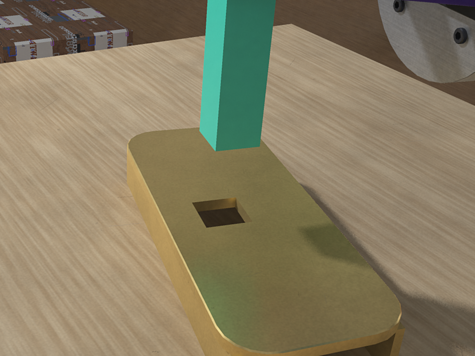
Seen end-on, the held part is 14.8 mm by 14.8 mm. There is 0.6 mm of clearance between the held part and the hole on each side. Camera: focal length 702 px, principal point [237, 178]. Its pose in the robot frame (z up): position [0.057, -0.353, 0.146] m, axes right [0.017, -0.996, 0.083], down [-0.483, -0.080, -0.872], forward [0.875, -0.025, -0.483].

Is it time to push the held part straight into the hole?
Yes. It's lined up and straight, so guide it straight in.
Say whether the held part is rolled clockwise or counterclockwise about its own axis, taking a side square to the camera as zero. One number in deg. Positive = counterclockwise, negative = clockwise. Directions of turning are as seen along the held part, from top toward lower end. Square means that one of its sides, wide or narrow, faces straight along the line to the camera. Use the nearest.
24
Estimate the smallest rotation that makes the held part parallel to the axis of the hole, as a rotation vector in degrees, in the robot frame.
[0, 0, 0]
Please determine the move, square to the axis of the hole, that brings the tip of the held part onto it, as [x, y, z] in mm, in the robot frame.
[-0.2, 0.4, 0.0]
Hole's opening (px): [221, 212]
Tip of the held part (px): [229, 138]
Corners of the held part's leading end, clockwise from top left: [199, 130], [241, 126], [259, 146], [215, 151]
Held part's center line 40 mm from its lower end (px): [239, 14]
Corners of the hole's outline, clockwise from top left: [191, 202], [235, 197], [252, 221], [206, 227]
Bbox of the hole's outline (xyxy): [191, 197, 252, 227]
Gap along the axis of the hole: 27.4 mm
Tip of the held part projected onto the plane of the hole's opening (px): [222, 211]
